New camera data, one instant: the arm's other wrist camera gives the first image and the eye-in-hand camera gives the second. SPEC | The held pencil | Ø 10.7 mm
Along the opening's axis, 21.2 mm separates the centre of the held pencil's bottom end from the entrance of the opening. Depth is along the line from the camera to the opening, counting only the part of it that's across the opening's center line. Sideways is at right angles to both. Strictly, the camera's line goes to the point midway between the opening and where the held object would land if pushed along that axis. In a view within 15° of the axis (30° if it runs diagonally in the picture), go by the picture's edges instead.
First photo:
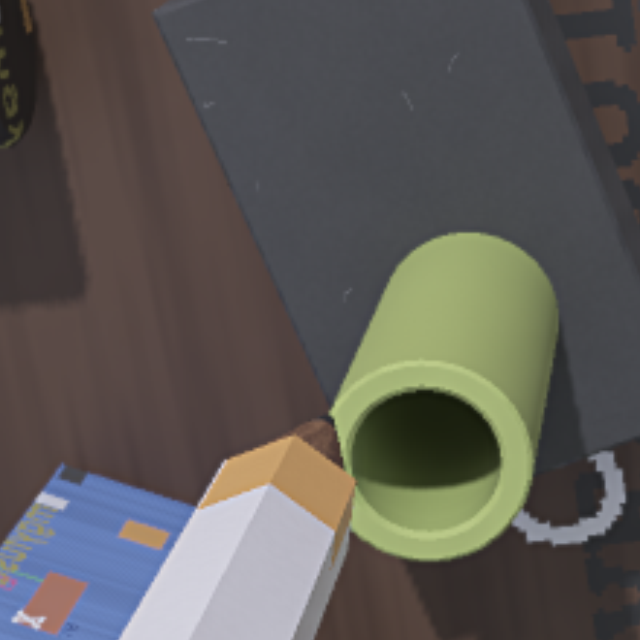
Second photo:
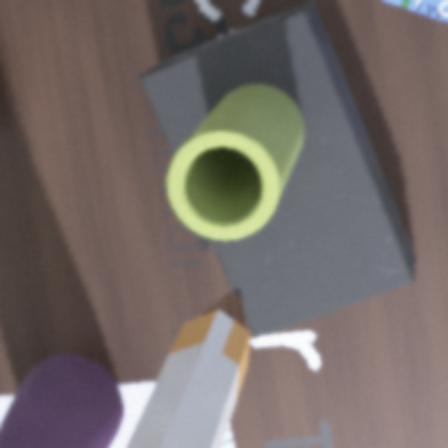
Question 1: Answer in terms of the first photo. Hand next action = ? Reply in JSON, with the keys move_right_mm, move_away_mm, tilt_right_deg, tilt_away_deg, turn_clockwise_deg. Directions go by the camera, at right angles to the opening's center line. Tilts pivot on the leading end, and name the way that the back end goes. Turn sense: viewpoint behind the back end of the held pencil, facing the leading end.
{"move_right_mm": 8.9, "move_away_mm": 8.7, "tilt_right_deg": 0, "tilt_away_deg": 2, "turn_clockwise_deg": 0}

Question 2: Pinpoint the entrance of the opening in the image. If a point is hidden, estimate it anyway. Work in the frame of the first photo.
(425, 463)

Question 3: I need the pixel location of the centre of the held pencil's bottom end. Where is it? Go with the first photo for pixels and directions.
(327, 420)

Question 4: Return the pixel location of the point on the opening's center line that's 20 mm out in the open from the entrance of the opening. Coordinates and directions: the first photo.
(399, 547)

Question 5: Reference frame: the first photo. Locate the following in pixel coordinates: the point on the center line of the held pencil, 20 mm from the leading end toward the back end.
(287, 502)

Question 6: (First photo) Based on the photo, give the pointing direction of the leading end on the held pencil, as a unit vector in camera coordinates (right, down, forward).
[-0.02, -0.26, 0.96]

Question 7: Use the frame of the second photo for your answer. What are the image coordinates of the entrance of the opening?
(222, 185)

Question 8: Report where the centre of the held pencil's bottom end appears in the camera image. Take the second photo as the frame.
(237, 291)

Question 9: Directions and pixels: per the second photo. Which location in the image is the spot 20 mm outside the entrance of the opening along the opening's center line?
(202, 218)

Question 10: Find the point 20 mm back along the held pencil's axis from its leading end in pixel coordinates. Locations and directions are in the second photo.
(216, 343)

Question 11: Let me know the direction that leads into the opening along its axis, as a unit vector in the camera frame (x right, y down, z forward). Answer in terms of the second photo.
[0.00, -0.34, 0.94]

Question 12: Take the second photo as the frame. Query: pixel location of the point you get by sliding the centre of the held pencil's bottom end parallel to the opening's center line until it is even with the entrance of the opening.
(255, 249)

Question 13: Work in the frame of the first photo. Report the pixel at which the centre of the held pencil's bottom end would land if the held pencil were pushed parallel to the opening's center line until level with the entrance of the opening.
(362, 342)

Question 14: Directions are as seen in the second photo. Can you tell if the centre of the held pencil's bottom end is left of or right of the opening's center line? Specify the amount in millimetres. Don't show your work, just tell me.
10.0 mm right

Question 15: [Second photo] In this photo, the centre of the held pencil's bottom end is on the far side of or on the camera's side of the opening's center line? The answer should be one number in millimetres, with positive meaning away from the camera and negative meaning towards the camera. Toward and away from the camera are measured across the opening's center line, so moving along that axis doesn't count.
7.4

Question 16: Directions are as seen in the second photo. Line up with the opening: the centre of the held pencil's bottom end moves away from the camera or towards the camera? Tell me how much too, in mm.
7.4 mm towards
